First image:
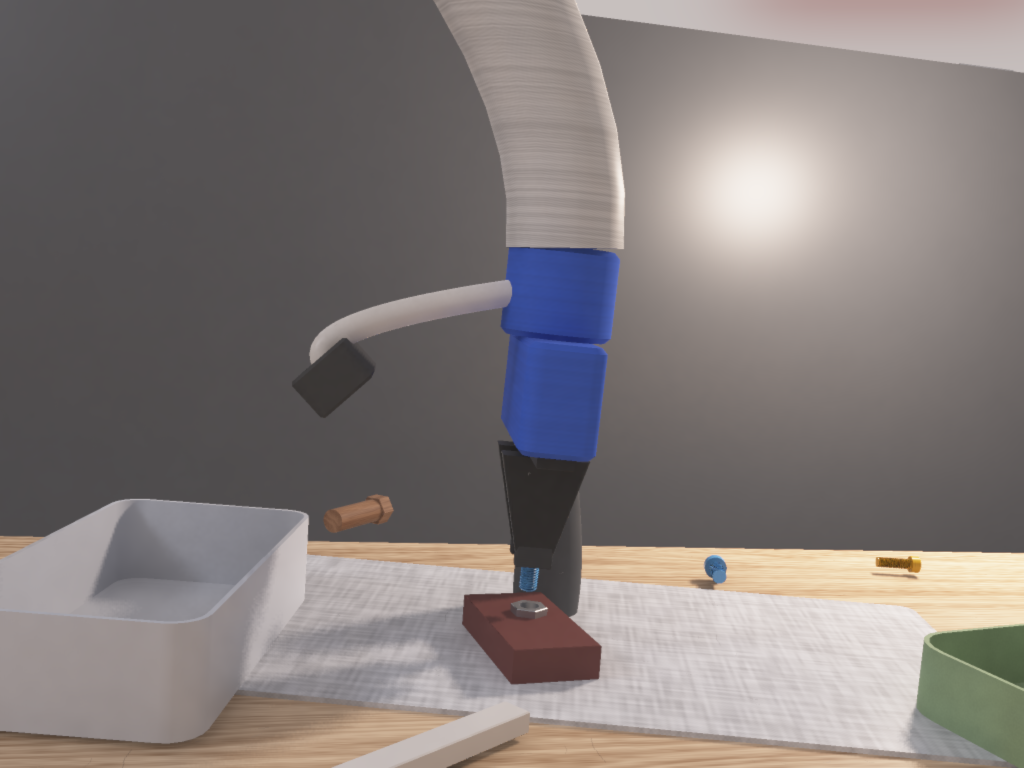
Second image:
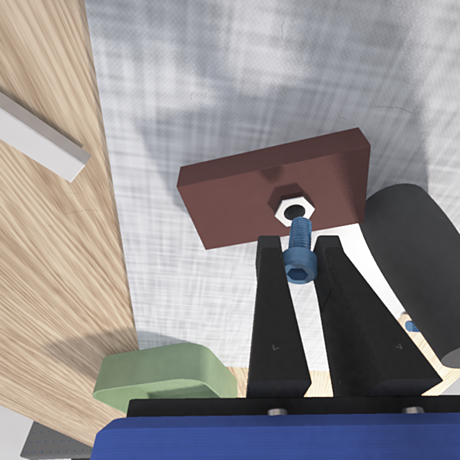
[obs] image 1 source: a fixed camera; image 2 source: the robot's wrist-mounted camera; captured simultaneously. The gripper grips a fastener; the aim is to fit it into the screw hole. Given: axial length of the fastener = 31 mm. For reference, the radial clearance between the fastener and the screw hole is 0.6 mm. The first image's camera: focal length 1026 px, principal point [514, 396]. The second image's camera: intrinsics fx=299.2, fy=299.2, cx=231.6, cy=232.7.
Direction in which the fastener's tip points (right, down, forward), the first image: [-0.10, 0.94, 0.33]
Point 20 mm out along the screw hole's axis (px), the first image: [531, 570]
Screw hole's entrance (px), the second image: [294, 212]
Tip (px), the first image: [527, 587]
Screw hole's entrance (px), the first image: [529, 605]
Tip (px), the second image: [301, 224]
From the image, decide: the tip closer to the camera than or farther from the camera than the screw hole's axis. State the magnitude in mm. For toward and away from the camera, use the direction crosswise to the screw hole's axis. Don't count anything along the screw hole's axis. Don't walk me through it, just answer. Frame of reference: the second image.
Closer, 0.7 mm
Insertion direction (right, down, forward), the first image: [-0.07, 0.99, 0.11]
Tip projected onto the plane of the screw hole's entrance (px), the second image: [297, 210]
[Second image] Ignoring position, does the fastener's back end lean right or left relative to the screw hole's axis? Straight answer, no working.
Left
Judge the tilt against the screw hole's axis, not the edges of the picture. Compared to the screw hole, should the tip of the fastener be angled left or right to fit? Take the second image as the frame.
Left.
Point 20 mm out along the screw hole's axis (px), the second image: [301, 241]
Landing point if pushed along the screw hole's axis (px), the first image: [526, 604]
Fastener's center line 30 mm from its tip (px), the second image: [297, 273]
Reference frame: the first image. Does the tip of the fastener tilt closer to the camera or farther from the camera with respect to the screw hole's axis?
Farther
